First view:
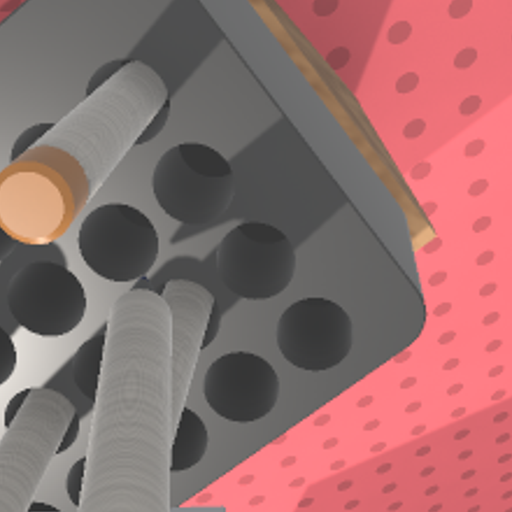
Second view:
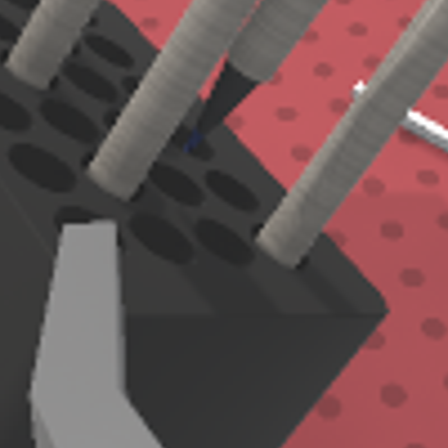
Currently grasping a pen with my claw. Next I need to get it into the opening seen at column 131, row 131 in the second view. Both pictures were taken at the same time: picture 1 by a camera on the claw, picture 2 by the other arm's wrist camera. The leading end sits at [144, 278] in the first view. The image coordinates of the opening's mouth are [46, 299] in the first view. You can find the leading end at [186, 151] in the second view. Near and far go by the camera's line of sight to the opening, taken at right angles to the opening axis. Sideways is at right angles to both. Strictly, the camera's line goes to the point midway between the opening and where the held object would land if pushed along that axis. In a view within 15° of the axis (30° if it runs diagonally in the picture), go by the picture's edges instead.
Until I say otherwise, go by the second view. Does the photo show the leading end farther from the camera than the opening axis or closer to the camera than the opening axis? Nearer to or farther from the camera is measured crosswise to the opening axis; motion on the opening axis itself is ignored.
closer
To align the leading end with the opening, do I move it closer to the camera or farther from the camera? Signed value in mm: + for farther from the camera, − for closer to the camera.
17.9
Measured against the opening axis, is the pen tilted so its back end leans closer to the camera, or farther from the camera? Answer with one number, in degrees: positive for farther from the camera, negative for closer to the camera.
-6.6
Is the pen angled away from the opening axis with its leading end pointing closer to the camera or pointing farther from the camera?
farther
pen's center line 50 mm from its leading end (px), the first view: [135, 383]
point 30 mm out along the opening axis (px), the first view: [6, 357]
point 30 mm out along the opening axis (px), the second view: [205, 15]
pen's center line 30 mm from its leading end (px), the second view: [271, 33]
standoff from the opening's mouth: 9.7 mm
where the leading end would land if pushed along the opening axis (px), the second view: [161, 189]
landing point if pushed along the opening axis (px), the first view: [151, 262]
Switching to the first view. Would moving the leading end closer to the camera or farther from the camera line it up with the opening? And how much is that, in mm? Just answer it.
farther, 17.0 mm
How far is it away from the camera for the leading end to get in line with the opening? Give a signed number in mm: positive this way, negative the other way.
17.0
